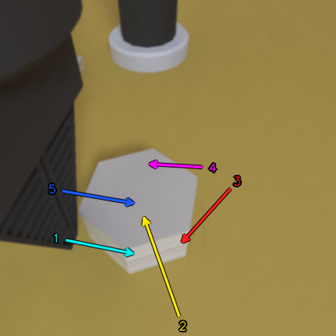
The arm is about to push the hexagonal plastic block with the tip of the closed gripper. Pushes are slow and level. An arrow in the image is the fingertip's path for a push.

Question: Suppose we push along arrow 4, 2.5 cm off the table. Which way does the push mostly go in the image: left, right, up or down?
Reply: left

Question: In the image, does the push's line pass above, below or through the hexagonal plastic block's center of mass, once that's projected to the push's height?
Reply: Above it

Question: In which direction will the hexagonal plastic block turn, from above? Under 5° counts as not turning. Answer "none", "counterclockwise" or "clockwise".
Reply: counterclockwise
